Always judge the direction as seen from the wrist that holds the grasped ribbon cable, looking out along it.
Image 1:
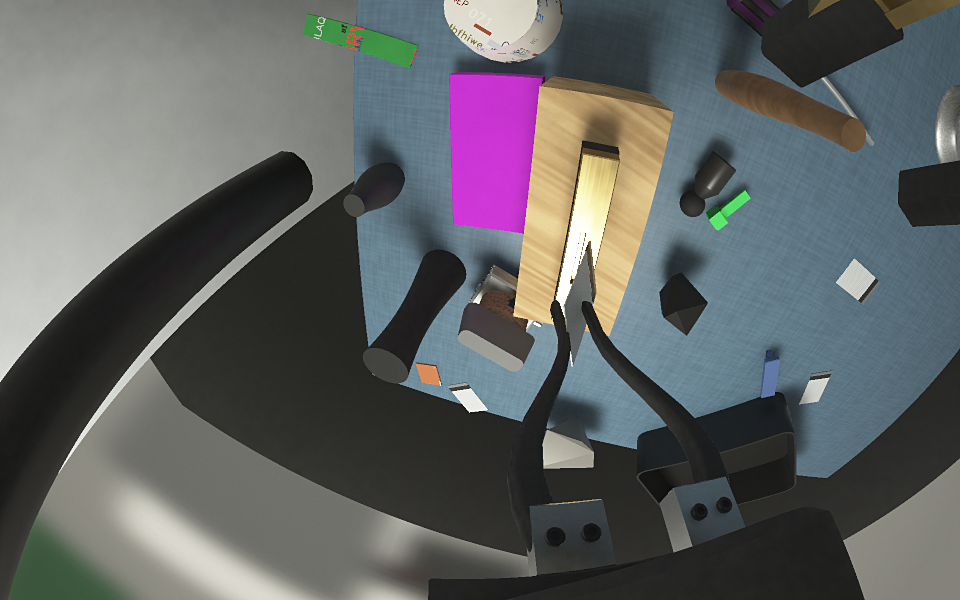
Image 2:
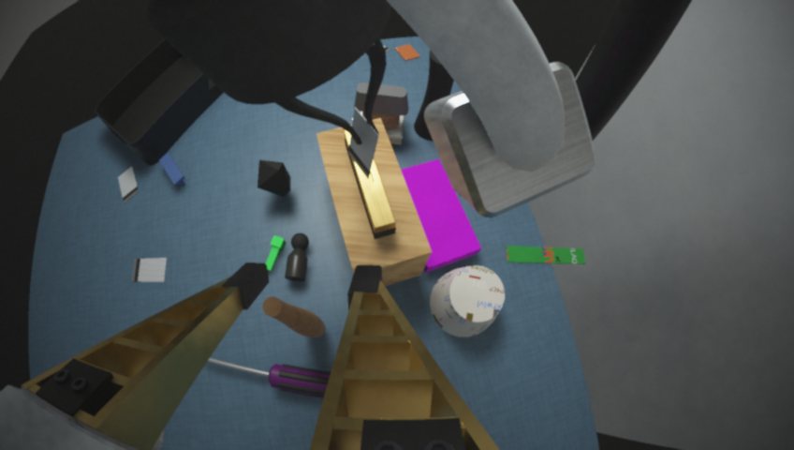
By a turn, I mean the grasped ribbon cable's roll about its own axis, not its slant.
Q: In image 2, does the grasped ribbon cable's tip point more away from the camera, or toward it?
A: away
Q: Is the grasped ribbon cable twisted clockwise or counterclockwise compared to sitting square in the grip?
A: counterclockwise
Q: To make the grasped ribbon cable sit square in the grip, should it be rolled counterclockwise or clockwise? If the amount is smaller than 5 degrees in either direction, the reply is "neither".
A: clockwise
